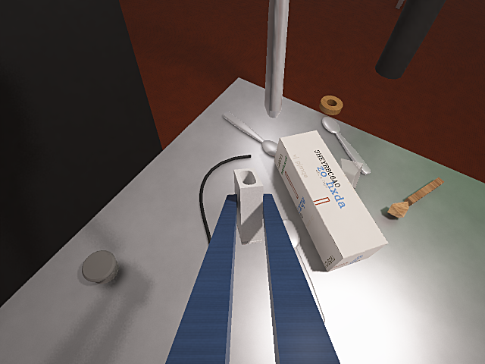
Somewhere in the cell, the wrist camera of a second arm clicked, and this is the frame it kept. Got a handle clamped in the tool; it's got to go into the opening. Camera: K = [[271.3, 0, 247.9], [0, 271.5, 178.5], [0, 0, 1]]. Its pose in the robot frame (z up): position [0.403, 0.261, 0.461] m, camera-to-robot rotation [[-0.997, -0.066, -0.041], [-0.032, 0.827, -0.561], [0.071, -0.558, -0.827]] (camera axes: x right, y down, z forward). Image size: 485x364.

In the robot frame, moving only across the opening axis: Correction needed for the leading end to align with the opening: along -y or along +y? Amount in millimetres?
+y, 3.8 mm

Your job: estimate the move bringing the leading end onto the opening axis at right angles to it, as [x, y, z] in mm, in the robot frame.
[12.8, 3.8, 0.7]

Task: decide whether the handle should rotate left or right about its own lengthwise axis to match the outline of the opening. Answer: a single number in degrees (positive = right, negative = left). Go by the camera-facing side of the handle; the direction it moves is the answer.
2

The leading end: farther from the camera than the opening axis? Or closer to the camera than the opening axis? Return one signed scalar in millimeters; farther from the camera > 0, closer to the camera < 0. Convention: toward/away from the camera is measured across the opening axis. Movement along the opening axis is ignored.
4.2

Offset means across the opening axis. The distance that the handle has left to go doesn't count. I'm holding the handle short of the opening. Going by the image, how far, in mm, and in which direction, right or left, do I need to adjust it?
12.7 mm, left
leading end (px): [272, 115]
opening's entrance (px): [247, 177]
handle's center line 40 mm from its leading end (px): [277, 24]
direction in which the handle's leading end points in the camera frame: [-0.02, 0.88, 0.47]
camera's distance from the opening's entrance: 15.0 cm
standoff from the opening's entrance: 33.4 mm
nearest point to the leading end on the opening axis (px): [246, 117]
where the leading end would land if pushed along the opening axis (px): [270, 173]
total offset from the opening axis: 13.3 mm
